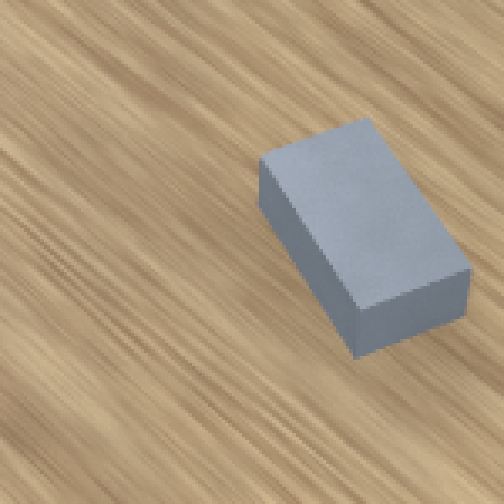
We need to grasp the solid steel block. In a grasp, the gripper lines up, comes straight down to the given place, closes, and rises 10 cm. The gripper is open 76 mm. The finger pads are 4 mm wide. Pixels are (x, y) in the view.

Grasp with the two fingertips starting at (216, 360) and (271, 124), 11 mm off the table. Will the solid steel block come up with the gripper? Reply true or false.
false
